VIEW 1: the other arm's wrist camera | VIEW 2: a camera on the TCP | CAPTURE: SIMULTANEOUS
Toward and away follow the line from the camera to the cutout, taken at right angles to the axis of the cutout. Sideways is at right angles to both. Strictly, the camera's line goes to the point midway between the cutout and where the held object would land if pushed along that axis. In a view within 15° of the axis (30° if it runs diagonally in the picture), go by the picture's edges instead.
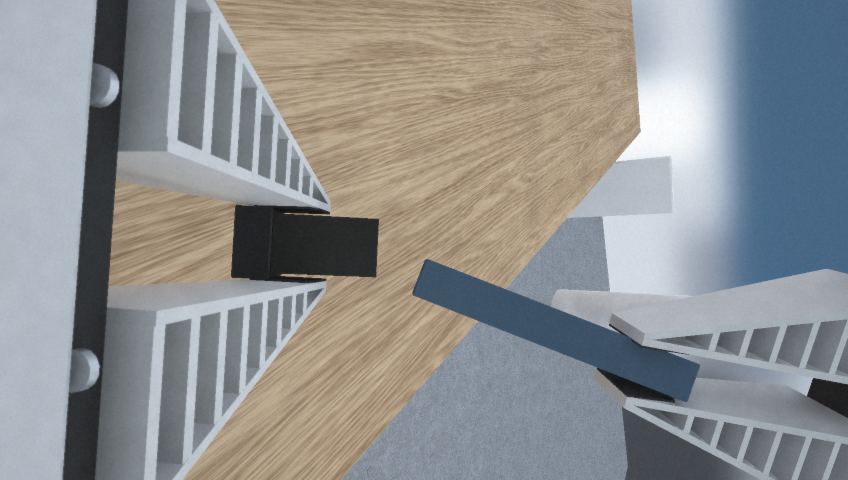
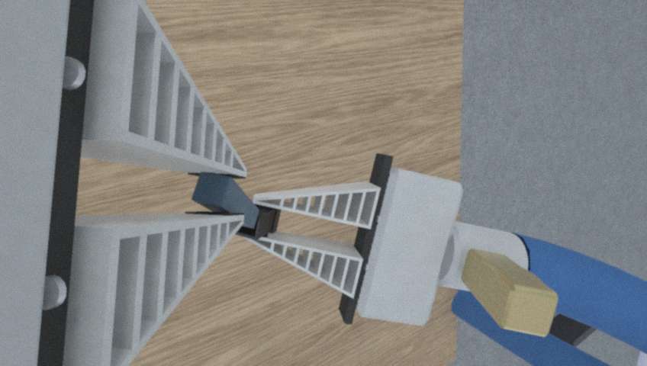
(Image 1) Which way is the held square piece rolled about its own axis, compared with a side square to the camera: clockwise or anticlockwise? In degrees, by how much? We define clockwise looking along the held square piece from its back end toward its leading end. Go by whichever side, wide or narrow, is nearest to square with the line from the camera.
Anticlockwise, 2°
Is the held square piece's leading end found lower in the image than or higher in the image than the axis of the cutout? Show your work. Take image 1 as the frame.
Leading end at (418, 275), cutout at (376, 248)
Gap along the axis ≈ 12.3 mm
Pushed straight in, it lands at (375, 274)
Its miss has a component of 25.8 px toward the bottom of the picture
Scale that way ≈ 3.46 px/mm
Offset = 25.8 / 3.46 = 7.5 mm
Answer: Lower
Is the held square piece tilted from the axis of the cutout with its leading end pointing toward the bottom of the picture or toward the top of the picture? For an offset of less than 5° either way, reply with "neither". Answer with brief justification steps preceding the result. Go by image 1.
Leading end at (418, 275)
50 mm back along its center line: (583, 339)
If it were straight, that would be at (583, 282)
The difference has a component of 55.2 px toward the bottom of the picture
At about 3.44 px/mm, that's 55.2 / 3.44 = 16.0 mm
Its back end leans asin(16.0 / 50) = 19° that way, so its leading end points toward the top of the picture
Answer: Up
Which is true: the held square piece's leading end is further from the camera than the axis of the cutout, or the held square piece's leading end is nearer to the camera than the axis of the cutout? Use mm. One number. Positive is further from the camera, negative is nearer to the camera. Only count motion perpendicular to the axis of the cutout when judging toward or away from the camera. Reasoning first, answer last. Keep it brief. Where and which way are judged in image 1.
Image 1: leading end at (418, 275), cutout at (376, 248)
Image 2: leading end at (247, 217), cutout at (246, 224)
Let g be the gap along the axis, d the offset away from image 1's camera, and s the offset downward in image 1
s ≈ 7.5 mm
In image 1 it looks 12.4 mm out along the axis: 1.0 g - 0.02 d = 12.4
In image 2 it looks -2.0 mm out along the axis: 0.4 g + 0.71 d - 0.58 s = -2.0
Solving: g = 12.3 mm, d = -3.6 mm
Answer: -3.6
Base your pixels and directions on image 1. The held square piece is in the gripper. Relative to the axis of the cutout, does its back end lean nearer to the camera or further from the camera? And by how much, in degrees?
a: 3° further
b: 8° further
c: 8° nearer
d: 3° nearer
c
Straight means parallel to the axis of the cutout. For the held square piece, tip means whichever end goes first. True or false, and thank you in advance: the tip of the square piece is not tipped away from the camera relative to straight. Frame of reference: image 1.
False
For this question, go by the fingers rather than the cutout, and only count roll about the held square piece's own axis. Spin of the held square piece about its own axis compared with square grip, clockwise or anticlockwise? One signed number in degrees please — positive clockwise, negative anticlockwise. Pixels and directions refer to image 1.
12
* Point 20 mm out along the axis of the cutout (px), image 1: (444, 251)
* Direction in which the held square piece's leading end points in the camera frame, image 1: [-0.93, -0.36, 0.04]
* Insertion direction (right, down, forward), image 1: [-0.99, -0.05, -0.12]
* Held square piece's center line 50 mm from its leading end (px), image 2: (229, 202)
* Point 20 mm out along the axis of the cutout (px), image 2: (232, 230)
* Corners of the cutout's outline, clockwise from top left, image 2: (239, 211), (258, 216), (254, 236), (234, 231)
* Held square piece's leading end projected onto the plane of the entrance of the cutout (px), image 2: (255, 213)
